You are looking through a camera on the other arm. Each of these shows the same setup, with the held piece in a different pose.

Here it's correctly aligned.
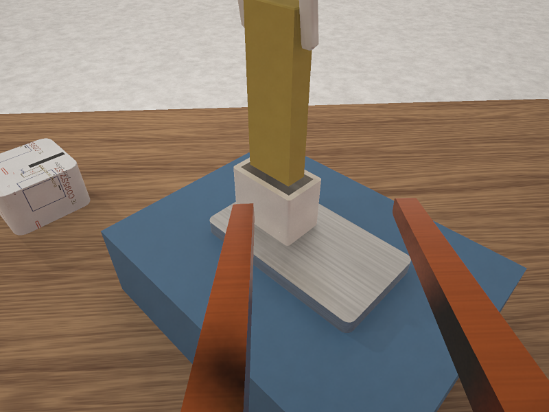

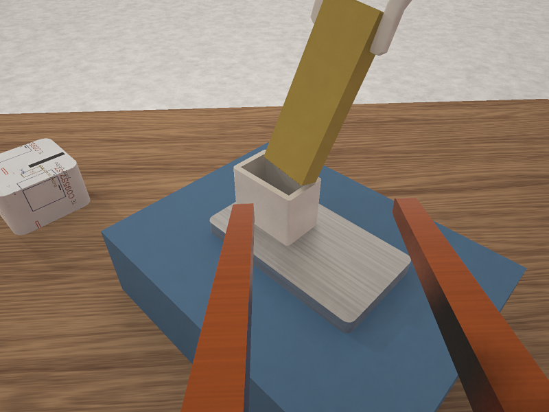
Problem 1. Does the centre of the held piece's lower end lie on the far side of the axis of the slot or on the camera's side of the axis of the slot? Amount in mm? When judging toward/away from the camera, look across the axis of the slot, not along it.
Camera's side, 2.5 mm
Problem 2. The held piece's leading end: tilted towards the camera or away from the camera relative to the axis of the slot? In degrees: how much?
Towards, 9°

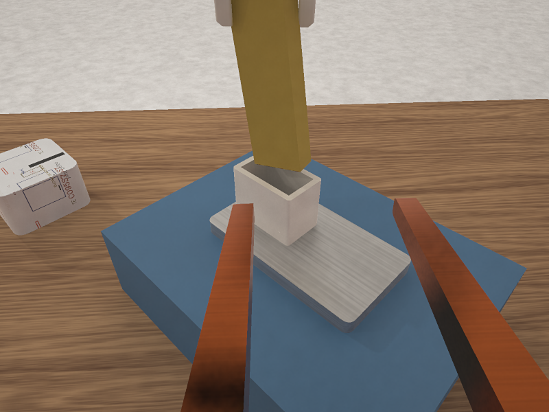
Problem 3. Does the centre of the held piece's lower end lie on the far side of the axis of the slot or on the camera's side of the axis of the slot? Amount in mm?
Far side, 2.9 mm
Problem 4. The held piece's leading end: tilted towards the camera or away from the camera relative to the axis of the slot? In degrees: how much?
Towards, 6°

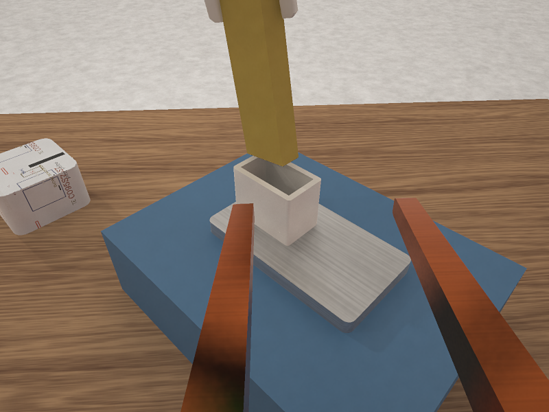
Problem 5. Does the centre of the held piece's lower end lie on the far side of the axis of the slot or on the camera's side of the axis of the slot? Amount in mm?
Far side, 8.1 mm
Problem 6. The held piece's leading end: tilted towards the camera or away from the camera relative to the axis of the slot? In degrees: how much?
Towards, 7°

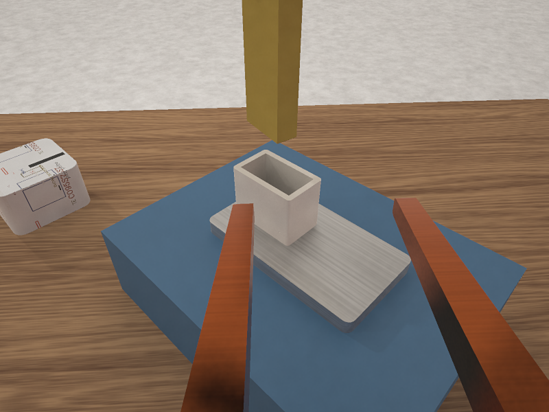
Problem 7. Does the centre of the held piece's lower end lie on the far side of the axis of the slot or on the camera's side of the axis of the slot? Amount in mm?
Far side, 9.1 mm
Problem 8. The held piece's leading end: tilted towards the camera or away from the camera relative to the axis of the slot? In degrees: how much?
0°

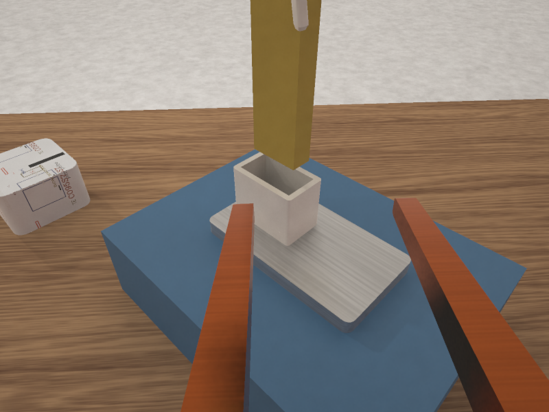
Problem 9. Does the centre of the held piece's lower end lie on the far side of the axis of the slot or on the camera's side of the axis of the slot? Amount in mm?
Far side, 2.5 mm
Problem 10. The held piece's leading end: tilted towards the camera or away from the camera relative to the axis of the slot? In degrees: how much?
0°

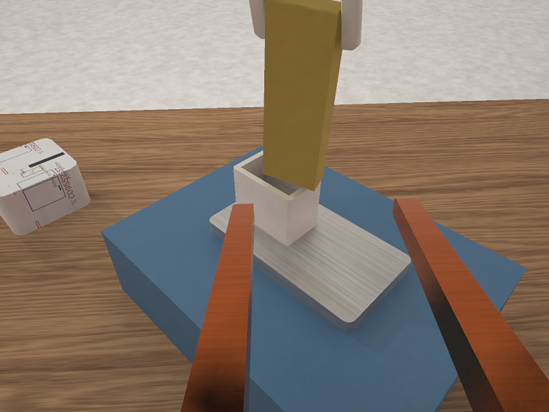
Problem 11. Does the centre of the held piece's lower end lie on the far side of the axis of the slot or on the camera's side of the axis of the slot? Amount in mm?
Camera's side, 8.7 mm
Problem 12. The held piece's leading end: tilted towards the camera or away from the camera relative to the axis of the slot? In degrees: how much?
Away, 5°

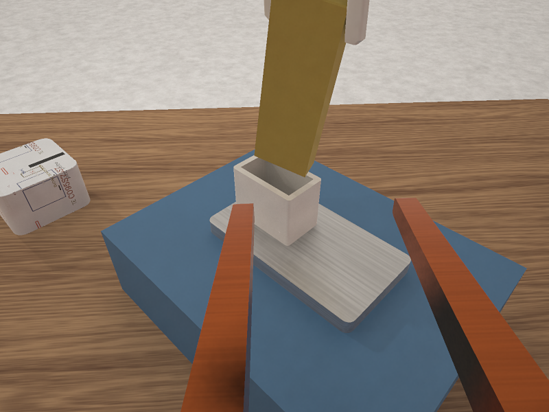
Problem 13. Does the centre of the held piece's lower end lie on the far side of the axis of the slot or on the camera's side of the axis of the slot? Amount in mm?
Camera's side, 3.7 mm
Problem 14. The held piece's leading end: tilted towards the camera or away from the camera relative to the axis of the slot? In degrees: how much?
Away, 10°
